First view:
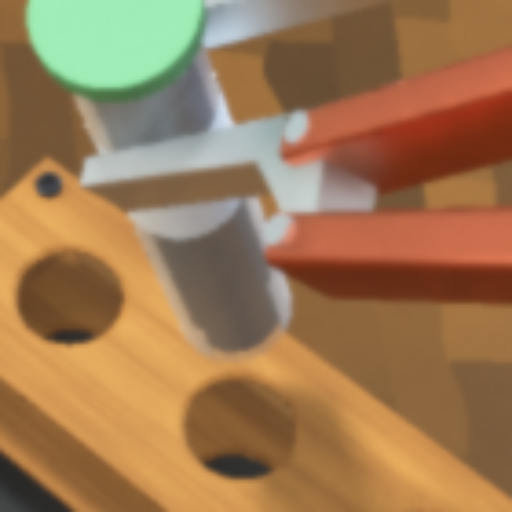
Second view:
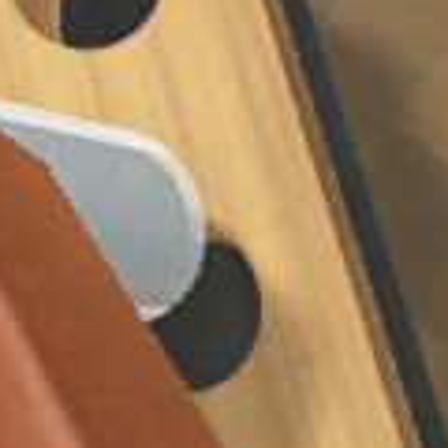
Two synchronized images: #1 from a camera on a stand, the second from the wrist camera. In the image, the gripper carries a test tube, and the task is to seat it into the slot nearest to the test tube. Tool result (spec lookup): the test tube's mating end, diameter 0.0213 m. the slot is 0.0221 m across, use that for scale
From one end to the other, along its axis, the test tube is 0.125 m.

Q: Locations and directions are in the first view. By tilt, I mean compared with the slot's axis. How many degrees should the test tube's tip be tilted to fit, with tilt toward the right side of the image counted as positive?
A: -9°
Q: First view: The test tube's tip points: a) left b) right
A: b
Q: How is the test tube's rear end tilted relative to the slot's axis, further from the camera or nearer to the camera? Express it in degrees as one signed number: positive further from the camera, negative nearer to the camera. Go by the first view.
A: -12
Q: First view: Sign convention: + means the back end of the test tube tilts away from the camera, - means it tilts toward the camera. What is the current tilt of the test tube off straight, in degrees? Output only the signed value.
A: -12
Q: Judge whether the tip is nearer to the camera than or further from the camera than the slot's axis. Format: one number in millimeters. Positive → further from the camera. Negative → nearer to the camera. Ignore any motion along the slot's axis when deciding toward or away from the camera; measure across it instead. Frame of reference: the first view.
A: 4.3
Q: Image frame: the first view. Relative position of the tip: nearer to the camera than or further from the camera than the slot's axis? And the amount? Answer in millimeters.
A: 4.3 mm further
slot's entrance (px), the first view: (240, 425)
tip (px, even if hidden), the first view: (235, 308)
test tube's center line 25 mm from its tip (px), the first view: (215, 259)
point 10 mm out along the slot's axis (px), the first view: (242, 400)
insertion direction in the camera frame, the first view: [0.02, 0.67, 0.74]
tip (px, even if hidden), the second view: (122, 226)
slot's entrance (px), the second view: (173, 300)
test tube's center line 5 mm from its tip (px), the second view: (102, 223)
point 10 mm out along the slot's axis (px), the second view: (158, 293)
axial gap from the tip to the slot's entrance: 35.7 mm
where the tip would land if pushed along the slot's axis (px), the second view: (178, 260)
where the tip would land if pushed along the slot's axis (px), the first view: (229, 405)
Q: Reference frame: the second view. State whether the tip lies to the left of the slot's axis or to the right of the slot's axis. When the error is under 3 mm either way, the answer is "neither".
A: neither
